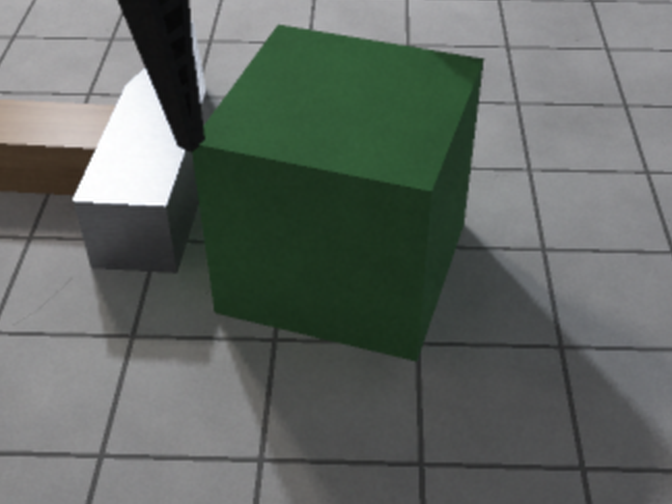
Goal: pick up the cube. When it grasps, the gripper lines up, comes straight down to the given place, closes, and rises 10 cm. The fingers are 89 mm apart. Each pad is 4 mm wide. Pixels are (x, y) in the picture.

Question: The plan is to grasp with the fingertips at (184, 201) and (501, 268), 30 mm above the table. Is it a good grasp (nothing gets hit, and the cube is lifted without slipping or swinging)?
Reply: Yes.
